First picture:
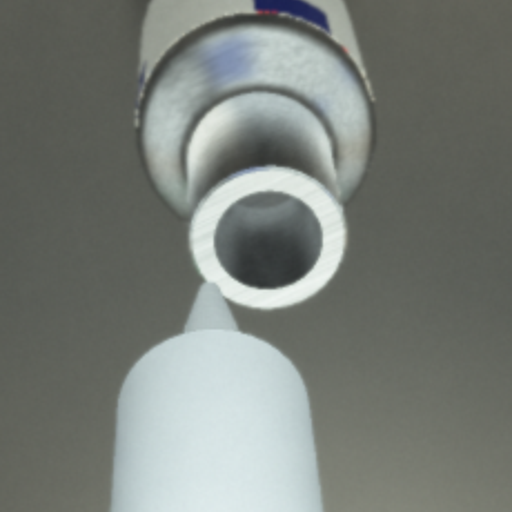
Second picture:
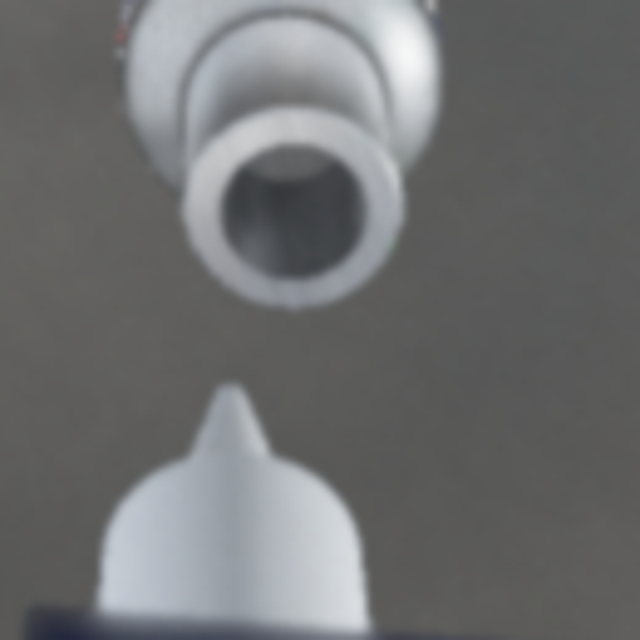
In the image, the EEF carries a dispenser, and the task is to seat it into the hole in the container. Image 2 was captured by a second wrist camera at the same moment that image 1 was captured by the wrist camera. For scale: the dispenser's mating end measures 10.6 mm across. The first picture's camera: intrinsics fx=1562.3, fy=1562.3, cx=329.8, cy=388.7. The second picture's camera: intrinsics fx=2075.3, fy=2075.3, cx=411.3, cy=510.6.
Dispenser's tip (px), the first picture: x=209, y=290
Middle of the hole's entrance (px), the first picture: x=268, y=241
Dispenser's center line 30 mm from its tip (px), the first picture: x=214, y=446
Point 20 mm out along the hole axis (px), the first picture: x=277, y=321
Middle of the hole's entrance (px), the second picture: x=293, y=212
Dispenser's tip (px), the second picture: x=229, y=397
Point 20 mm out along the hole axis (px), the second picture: x=302, y=313
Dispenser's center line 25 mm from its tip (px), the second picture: x=232, y=566
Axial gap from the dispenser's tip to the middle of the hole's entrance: 21.6 mm
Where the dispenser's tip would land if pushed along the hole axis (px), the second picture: x=228, y=281
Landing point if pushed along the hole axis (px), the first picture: x=206, y=204
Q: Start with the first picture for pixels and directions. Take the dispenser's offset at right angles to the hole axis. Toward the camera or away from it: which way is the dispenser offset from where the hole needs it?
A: Toward
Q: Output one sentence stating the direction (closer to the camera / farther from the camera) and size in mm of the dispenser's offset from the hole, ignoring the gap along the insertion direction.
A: The dispenser is 5.3 mm closer to the camera.
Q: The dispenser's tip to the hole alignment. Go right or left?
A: Right
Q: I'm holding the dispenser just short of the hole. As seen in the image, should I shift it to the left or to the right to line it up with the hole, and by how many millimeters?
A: To the right, 7.0 mm
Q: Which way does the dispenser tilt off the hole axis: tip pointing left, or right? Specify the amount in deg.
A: 0°
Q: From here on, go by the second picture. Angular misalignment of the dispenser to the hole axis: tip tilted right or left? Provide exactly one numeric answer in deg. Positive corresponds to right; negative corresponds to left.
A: 0
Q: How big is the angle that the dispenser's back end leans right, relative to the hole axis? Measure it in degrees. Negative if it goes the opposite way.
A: 0
